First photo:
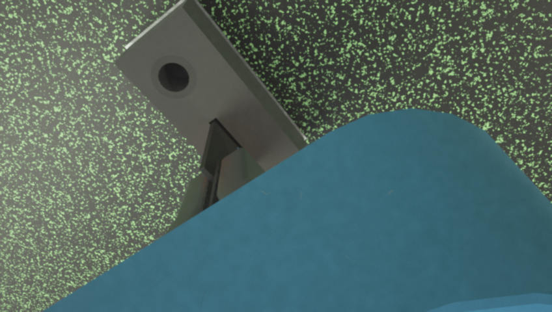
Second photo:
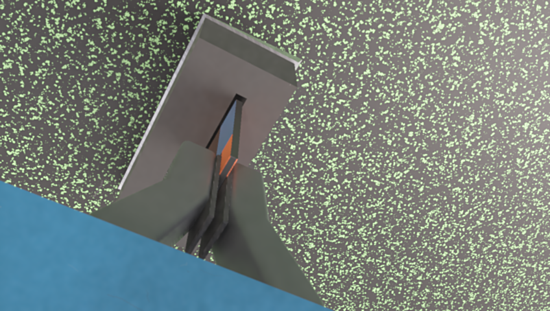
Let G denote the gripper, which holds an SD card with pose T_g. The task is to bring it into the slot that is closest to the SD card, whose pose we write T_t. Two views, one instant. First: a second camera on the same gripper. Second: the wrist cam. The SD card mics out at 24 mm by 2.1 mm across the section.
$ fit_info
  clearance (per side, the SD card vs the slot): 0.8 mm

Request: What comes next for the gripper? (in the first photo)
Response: It's lined up and straight, so push it straight in.
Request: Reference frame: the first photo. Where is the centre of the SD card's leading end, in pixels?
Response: [233, 145]
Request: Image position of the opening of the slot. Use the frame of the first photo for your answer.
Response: [233, 144]
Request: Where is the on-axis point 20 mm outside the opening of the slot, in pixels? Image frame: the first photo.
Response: [230, 172]
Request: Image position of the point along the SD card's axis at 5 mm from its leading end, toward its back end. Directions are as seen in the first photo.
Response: [232, 151]
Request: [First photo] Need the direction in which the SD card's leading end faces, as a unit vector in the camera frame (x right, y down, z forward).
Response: [-0.02, -0.52, 0.85]
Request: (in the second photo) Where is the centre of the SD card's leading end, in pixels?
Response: [221, 131]
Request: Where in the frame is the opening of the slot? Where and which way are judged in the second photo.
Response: [222, 129]
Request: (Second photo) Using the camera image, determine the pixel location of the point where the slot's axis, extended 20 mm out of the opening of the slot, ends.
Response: [217, 164]
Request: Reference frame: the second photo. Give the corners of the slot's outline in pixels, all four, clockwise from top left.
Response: [236, 93], [247, 98], [210, 162], [199, 157]
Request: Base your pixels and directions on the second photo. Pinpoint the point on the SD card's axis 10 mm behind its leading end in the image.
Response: [219, 148]
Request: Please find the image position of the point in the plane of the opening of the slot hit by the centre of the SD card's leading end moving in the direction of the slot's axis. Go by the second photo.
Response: [222, 130]
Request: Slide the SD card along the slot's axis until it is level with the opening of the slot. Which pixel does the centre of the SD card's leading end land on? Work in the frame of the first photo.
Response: [233, 143]
